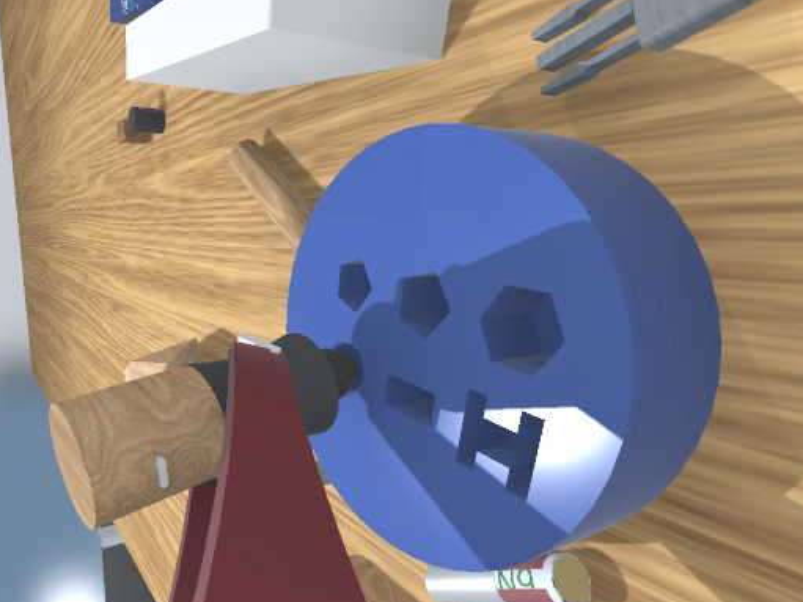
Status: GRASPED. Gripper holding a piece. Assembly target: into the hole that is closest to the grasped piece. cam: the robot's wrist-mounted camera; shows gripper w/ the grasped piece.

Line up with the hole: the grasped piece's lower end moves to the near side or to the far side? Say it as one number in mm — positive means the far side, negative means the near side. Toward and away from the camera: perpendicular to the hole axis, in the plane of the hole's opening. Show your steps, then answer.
Tip at [348, 367], hole at [344, 368]
Gap along the axis ≈ 2.0 mm
Pushed straight in, it lands at [353, 366]
Its miss has a component of 8.8 px to the near side
Scale that way ≈ 1.91 px/mm
Offset = 8.8 / 1.91 = 4.6 mm
So: 4.6
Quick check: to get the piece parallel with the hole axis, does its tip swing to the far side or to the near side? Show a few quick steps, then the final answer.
If it were straight, the piece would be seen about 52° from end-on
It's seen about 49° from end-on
Its rear end leans 52 - 49 = 3° to the near side, so its tip points to the far side
So: near side
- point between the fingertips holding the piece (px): [236, 398]
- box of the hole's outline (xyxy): [329, 342, 361, 394]
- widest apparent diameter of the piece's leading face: 27 px
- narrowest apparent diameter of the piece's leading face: 18 px
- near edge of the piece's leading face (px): [357, 365]
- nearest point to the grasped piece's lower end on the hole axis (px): [339, 369]
